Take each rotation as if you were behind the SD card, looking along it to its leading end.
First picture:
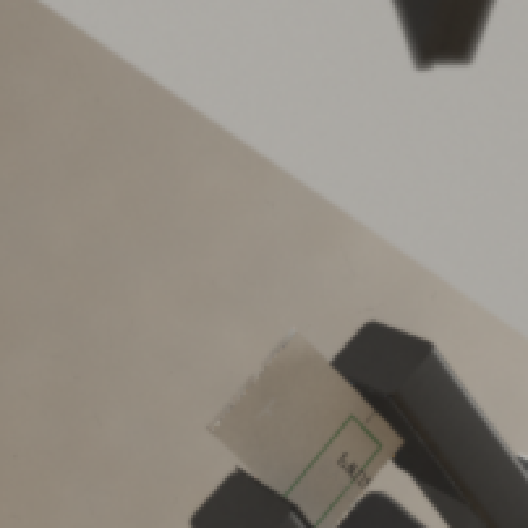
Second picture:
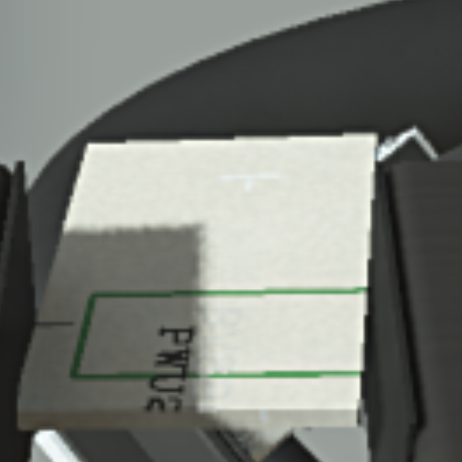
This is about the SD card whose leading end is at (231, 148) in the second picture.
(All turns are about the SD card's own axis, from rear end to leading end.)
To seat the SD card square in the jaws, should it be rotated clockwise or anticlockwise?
Clockwise
